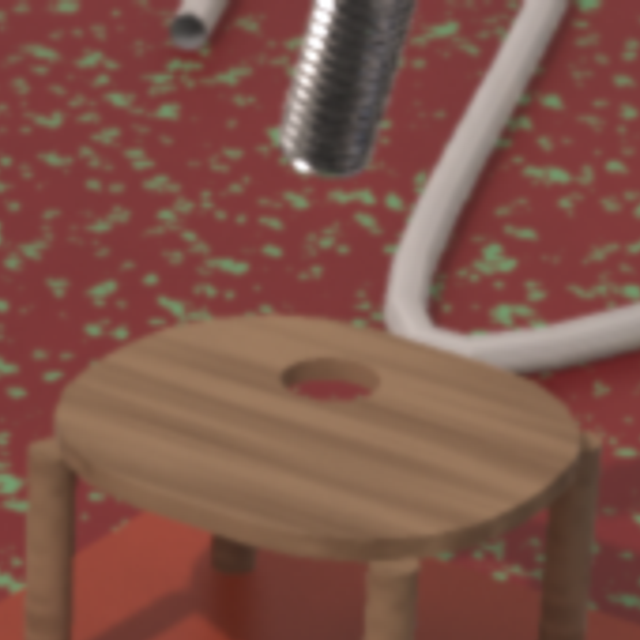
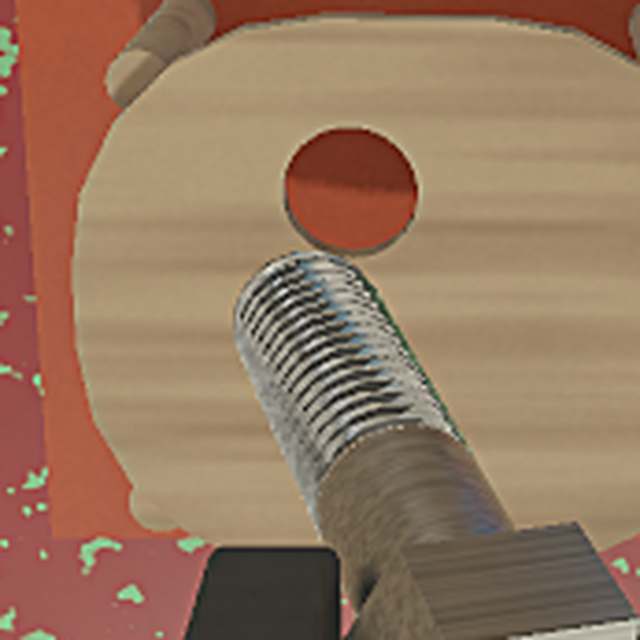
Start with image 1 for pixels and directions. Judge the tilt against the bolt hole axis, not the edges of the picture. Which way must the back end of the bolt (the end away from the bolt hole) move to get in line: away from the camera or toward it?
Away from the camera
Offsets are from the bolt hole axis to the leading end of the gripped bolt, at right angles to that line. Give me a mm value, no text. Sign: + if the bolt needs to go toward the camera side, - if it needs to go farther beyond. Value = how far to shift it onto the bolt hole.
-0.7
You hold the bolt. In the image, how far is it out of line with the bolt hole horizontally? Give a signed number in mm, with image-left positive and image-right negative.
+2.0 mm
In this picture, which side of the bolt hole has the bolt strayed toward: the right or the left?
It has strayed toward the left.
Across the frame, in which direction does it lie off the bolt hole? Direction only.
left
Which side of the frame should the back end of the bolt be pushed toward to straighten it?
Left
